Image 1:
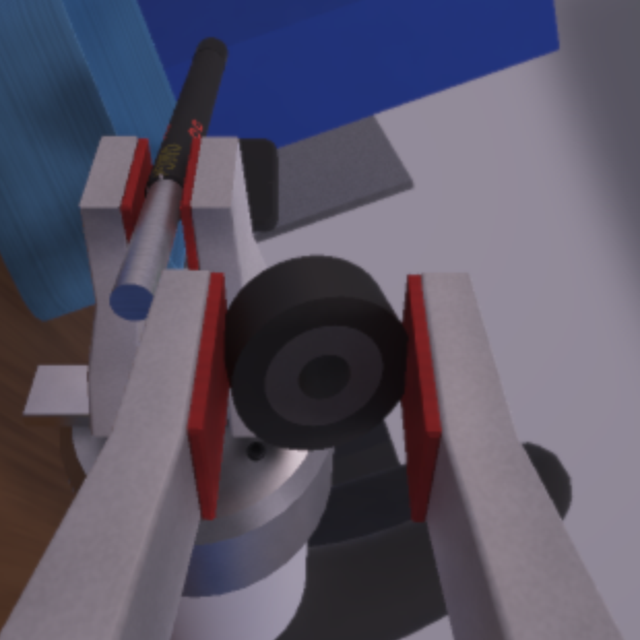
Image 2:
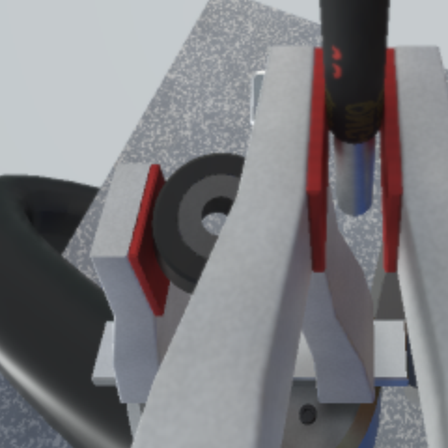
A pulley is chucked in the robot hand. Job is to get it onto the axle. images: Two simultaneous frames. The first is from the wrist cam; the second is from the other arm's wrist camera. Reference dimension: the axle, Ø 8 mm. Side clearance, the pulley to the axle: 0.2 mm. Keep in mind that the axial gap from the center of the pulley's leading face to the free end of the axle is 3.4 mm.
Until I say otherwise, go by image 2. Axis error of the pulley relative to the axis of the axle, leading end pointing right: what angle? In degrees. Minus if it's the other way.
+12
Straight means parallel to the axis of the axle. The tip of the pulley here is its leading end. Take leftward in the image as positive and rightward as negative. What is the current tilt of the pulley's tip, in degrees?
-12°
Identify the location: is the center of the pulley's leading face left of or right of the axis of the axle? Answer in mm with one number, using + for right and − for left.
-29
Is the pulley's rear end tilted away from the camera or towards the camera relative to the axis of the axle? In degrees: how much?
Away, 8°
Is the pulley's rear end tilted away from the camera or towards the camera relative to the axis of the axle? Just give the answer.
Away
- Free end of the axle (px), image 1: [132, 302]
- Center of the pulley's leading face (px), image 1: [304, 327]
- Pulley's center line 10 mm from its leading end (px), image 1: [319, 363]
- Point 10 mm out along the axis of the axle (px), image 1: [120, 340]
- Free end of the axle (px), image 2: [354, 198]
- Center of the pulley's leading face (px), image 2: [220, 215]
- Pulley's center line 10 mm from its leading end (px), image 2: [217, 227]
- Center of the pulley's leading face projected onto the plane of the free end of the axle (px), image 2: [218, 210]
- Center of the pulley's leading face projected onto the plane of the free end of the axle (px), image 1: [304, 315]
